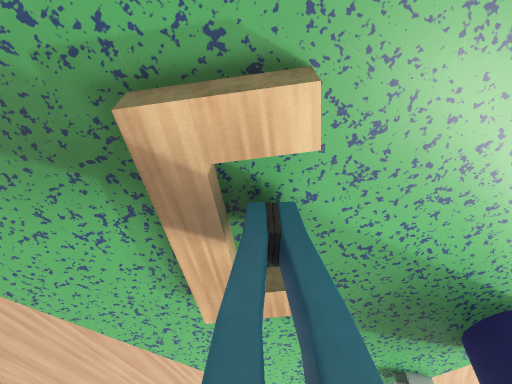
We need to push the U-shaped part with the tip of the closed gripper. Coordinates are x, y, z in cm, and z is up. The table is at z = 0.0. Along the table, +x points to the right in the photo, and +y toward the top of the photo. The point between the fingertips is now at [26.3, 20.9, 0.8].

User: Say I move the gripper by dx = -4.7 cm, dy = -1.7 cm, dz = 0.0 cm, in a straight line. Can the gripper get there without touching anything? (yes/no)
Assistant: no

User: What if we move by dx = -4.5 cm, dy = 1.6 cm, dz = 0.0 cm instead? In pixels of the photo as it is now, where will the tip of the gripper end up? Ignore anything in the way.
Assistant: [161, 194]
